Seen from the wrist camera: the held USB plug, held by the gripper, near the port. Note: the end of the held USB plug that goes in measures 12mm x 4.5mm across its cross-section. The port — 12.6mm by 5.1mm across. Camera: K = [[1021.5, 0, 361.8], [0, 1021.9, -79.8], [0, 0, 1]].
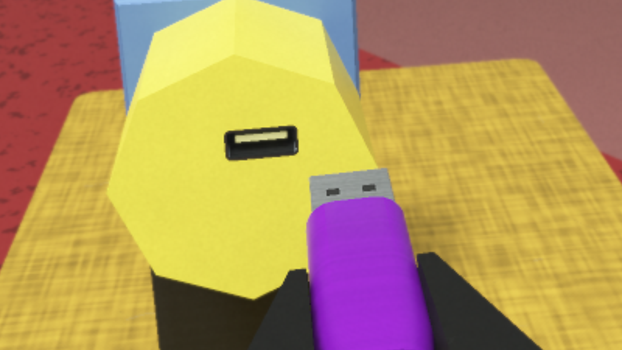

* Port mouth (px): [261, 143]
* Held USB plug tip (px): [349, 184]
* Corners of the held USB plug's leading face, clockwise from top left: [308, 175], [387, 166], [389, 193], [311, 202]
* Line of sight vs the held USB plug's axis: 29°
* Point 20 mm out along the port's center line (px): [263, 197]
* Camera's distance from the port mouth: 19.6 cm
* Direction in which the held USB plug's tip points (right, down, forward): [-0.09, -0.24, 0.97]
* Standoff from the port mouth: 35 mm
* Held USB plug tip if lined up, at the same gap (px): [264, 247]
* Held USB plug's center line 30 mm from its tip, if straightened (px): [372, 303]
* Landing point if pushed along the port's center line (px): [330, 90]
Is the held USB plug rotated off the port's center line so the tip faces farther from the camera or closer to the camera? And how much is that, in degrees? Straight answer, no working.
0°
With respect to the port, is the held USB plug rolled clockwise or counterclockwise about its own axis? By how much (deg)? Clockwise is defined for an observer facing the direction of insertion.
Counterclockwise, 2°
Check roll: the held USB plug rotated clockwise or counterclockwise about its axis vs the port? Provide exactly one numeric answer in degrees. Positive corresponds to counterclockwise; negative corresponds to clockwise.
2
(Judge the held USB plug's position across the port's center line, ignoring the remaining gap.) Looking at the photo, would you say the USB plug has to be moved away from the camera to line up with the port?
Yes
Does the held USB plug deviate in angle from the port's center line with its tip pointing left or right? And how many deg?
Right, 1°
